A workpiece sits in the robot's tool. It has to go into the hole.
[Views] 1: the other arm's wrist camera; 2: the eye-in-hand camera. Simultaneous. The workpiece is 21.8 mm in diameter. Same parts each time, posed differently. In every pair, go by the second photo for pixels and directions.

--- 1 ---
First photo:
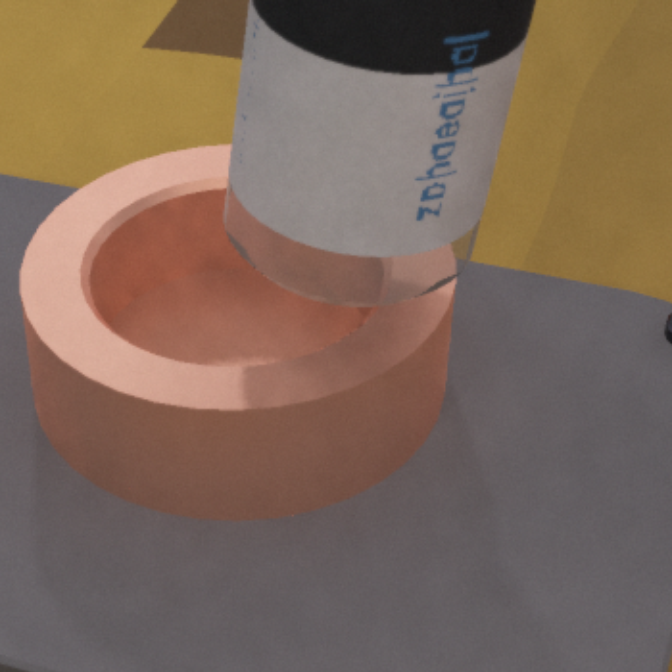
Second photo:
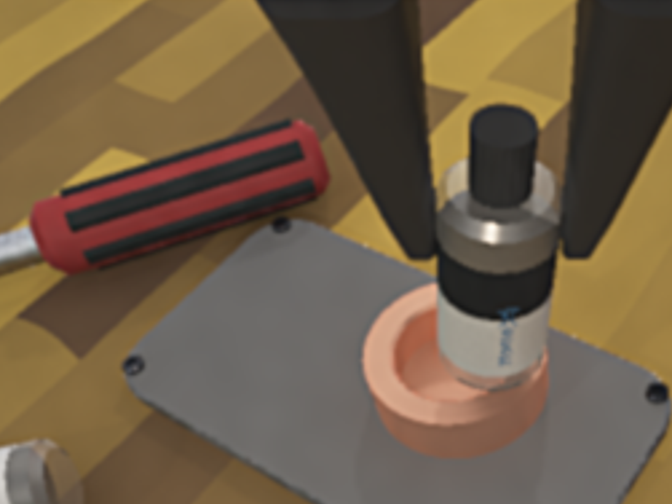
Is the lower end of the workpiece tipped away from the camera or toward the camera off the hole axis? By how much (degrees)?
Away, 1°
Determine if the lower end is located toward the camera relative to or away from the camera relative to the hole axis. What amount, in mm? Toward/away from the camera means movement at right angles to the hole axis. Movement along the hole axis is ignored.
Toward, 7 mm
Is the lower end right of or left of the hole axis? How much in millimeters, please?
Right, 7 mm
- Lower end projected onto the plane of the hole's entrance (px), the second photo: [493, 368]
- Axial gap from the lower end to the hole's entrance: 5 mm

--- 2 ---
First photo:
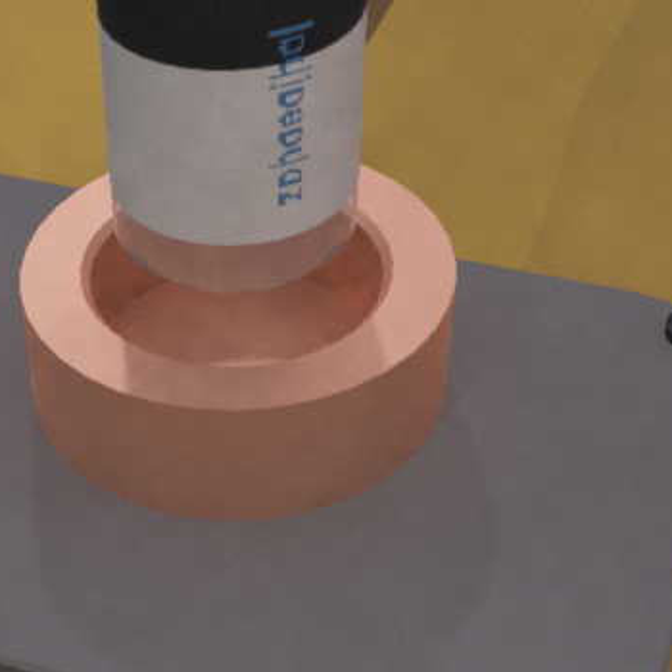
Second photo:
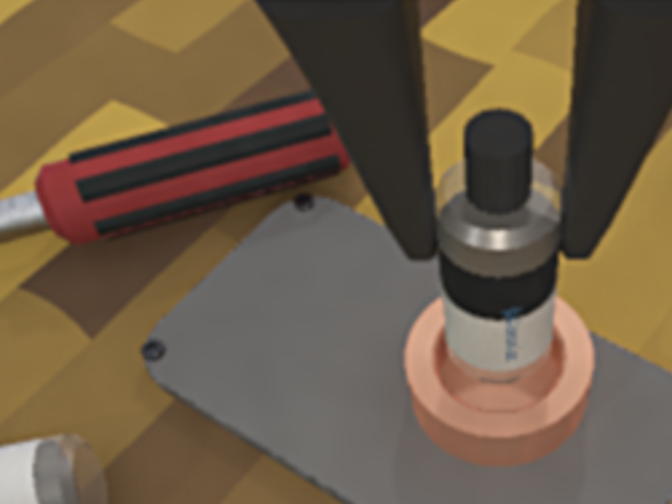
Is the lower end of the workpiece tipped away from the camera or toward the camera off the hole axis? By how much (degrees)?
0°
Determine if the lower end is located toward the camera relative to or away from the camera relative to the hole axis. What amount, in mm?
0 mm
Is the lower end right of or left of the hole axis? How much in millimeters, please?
0 mm
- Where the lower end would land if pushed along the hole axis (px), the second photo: [499, 354]
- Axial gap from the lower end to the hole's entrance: 4 mm

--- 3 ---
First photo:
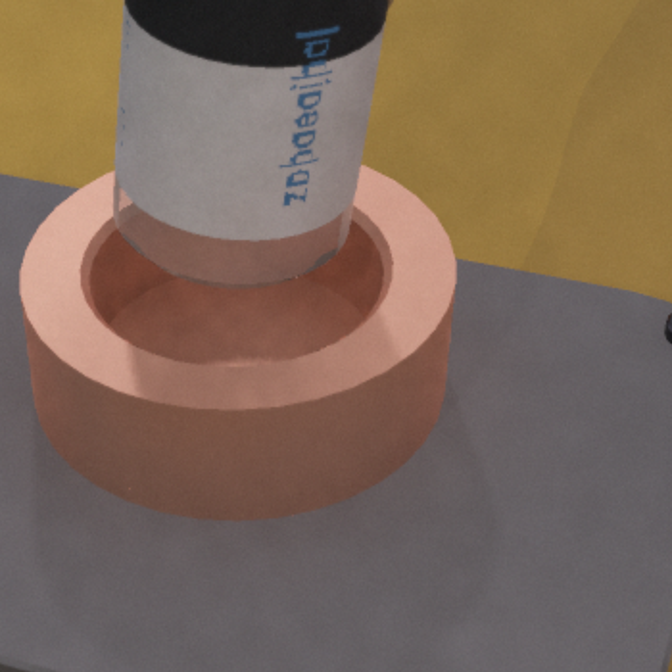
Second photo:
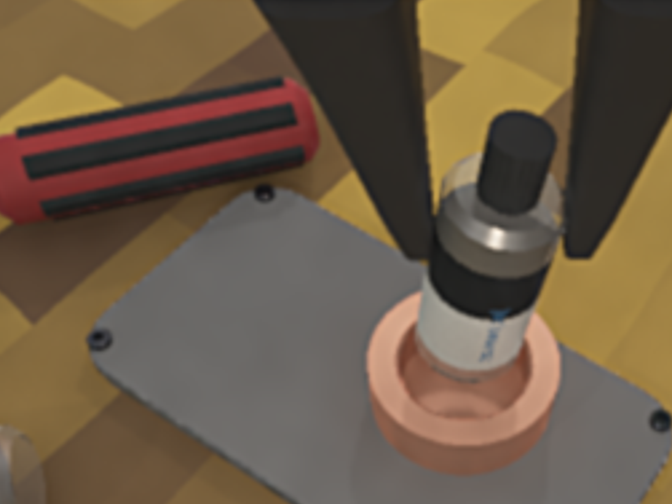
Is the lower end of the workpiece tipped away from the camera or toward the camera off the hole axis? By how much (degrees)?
0°
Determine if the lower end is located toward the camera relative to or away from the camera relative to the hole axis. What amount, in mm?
Away, 3 mm
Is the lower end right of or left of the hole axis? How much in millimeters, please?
0 mm
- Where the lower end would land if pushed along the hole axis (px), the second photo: [465, 347]
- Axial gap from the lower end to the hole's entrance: 1 mm

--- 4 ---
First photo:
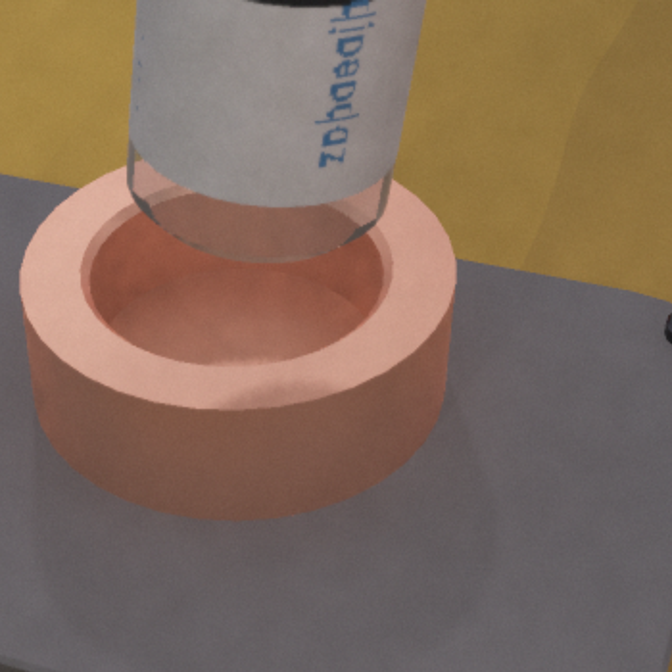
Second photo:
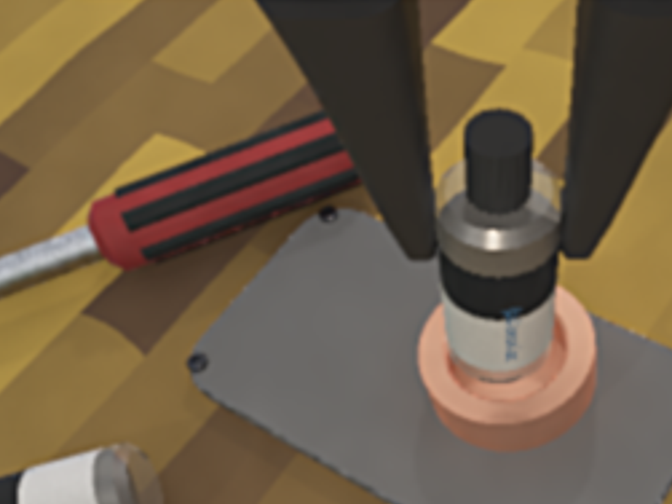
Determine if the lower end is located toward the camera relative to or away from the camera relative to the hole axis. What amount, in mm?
Toward, 8 mm
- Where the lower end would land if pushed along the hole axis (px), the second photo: [505, 375]
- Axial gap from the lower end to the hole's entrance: 12 mm
